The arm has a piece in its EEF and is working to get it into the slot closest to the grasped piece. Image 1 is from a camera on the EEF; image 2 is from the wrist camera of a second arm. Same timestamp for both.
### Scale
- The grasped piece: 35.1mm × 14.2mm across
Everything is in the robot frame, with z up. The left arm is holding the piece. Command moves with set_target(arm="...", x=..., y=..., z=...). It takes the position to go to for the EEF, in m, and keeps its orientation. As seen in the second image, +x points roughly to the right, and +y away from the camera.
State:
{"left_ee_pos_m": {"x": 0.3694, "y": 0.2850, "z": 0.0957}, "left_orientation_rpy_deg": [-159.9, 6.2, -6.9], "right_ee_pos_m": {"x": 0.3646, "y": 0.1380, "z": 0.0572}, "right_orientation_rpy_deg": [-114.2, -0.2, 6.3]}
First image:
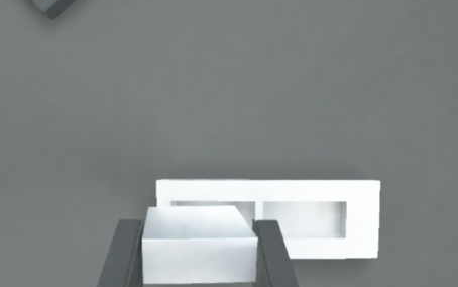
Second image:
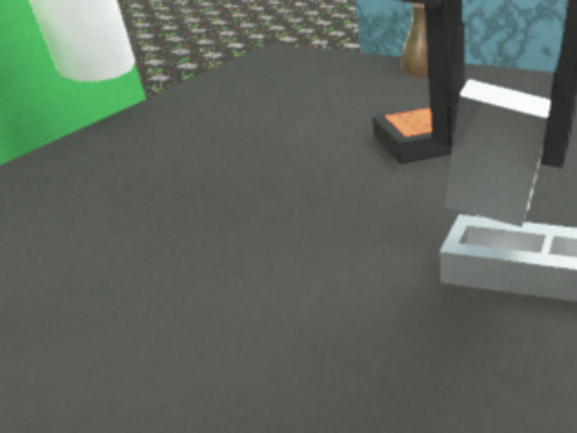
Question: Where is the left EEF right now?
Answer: {"x": 0.3694, "y": 0.2850, "z": 0.0957}
